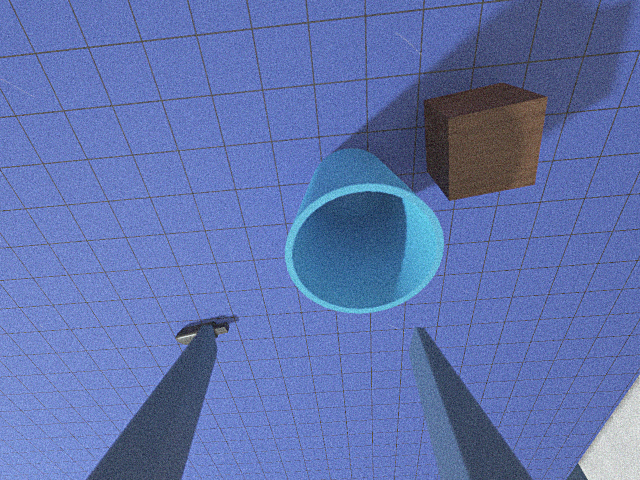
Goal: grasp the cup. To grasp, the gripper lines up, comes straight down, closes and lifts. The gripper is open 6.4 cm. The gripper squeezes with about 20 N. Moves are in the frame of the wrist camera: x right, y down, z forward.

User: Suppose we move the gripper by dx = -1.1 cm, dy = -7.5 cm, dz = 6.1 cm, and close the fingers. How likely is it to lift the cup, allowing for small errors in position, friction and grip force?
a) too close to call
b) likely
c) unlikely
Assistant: c
